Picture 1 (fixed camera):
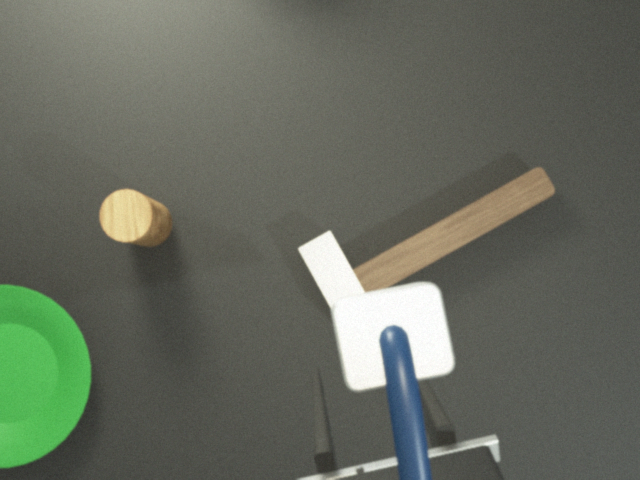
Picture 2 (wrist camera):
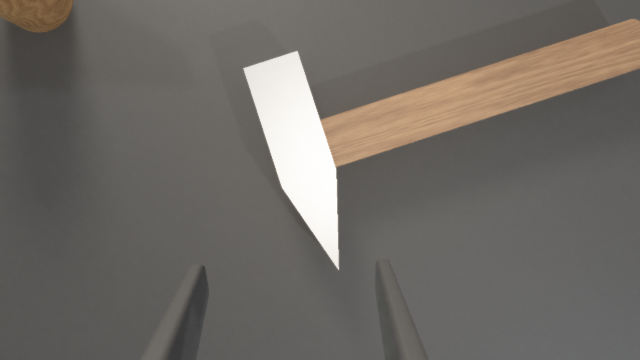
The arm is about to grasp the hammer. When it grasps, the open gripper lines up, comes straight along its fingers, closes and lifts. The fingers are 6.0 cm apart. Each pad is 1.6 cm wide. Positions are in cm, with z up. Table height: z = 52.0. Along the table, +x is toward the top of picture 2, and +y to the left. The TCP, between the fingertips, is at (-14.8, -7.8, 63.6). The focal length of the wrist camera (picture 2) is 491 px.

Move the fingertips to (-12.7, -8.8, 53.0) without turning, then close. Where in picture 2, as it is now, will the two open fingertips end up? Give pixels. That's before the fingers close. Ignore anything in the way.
(265, 205) and (370, 202)

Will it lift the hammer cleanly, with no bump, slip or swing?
No
